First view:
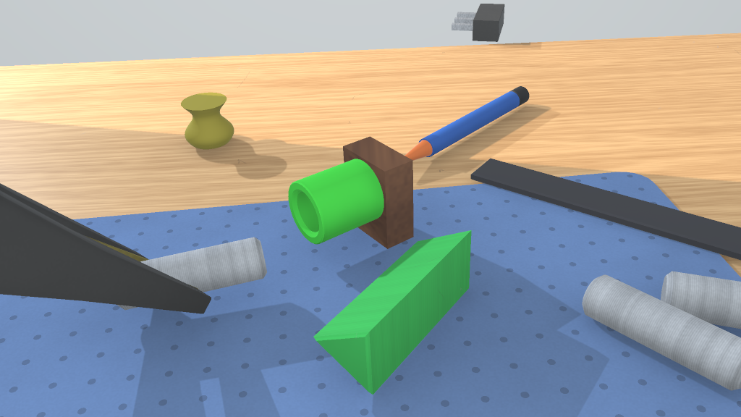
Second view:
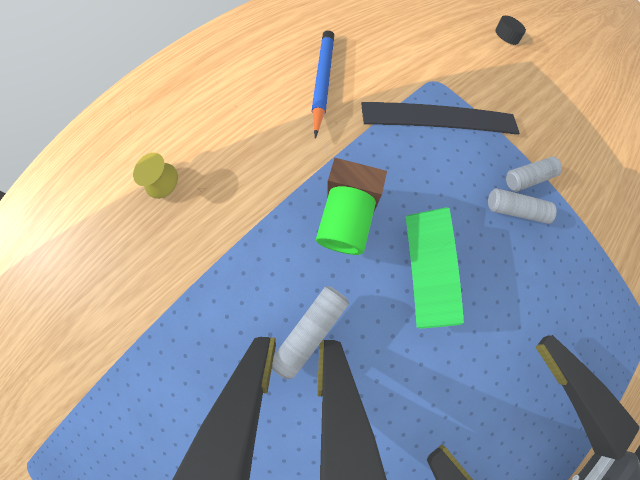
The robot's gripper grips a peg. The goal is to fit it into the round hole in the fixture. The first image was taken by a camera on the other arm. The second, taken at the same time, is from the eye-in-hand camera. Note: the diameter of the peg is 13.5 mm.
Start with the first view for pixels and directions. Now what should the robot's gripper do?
Tilt the peg's tail end 10.5° down in the image and 18.1° closer to the camera, pivoting on its tip. Shift the peg 7.8 mm up in the image and 0.6 mm farther from the camera. Then slide it straight in.
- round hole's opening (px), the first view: (305, 213)
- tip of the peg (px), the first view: (263, 256)
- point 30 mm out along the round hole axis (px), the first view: (222, 246)
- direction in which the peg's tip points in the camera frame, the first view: [0.96, -0.21, 0.19]
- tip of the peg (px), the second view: (338, 292)
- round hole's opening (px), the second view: (339, 247)
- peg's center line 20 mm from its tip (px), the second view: (312, 328)
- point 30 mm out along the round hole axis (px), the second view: (321, 312)
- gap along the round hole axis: 19.3 mm
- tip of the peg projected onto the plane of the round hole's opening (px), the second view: (349, 252)
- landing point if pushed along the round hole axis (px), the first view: (314, 234)

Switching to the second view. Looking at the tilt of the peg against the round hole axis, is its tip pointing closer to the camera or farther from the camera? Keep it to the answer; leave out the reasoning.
closer
